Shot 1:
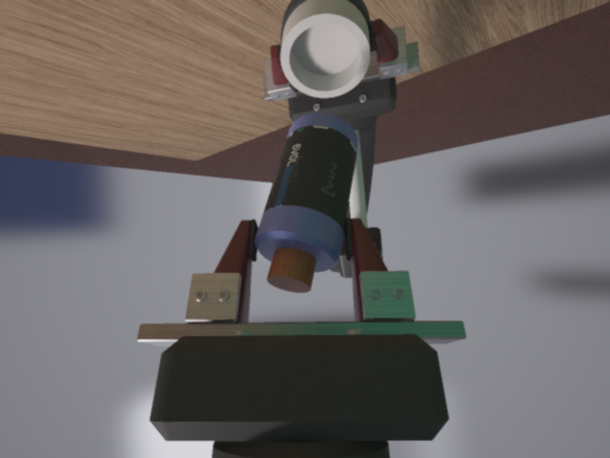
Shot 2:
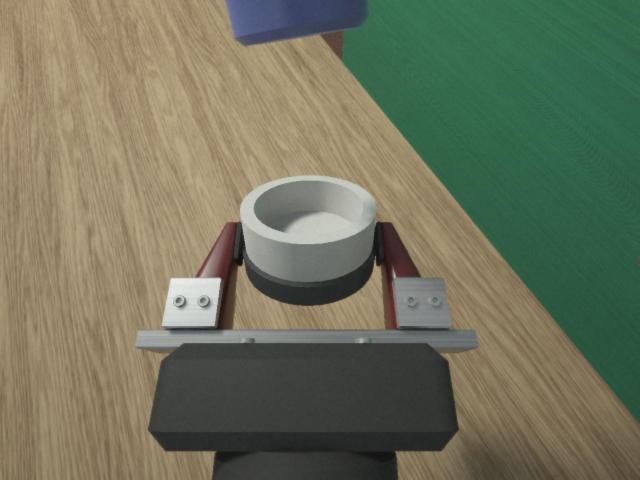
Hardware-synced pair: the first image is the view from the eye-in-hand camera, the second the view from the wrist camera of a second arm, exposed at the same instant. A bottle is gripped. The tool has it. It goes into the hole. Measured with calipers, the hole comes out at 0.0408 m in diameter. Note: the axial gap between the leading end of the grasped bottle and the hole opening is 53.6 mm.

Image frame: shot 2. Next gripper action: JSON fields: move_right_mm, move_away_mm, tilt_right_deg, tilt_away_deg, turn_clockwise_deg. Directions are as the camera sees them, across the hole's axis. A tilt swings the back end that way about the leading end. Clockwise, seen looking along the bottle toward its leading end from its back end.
{"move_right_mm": 0.7, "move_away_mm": 4.7, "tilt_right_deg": 8, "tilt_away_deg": -5, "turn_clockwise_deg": 0}
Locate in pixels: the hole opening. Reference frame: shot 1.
(324, 61)
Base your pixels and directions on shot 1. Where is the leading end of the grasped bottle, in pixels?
(323, 139)
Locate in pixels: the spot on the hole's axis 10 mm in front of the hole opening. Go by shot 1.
(324, 72)
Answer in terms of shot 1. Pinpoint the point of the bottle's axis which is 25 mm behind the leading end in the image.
(314, 177)
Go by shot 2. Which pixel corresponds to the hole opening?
(308, 204)
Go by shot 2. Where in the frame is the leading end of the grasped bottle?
(302, 36)
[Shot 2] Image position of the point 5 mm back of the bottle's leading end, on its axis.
(299, 14)
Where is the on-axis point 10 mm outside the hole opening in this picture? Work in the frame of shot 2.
(308, 179)
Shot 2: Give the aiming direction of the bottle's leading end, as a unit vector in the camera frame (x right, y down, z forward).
[0.14, 0.84, 0.52]
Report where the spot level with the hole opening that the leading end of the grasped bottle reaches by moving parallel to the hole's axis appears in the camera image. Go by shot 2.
(307, 210)
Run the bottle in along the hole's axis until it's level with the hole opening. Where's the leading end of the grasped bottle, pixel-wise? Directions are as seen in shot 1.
(325, 68)
